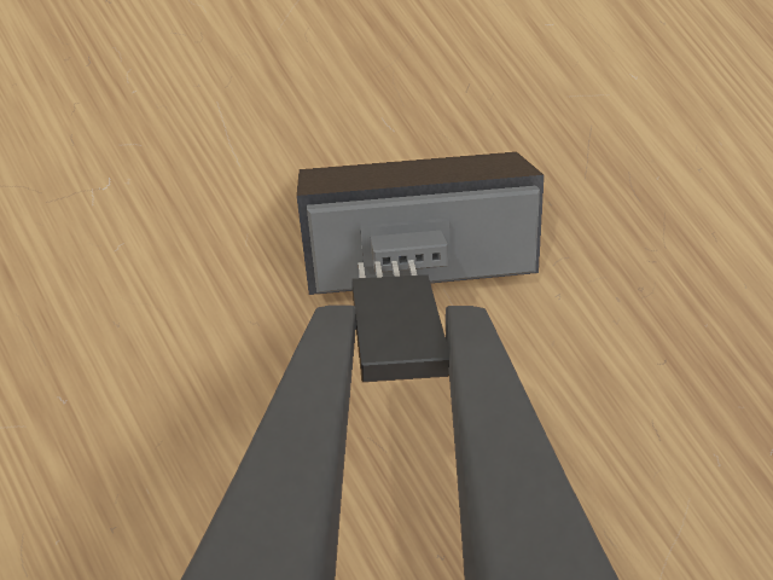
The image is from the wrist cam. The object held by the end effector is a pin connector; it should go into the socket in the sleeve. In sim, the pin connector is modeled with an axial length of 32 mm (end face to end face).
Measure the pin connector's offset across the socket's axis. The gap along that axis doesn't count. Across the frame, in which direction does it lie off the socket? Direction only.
left
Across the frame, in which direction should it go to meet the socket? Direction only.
right
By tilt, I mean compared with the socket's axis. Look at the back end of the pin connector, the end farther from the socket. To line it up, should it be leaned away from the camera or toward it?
Toward it
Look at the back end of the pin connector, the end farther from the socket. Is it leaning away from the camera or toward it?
Away
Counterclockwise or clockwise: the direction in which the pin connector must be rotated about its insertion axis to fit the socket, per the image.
counterclockwise
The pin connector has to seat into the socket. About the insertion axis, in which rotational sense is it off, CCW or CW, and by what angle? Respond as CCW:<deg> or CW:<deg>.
CW:3
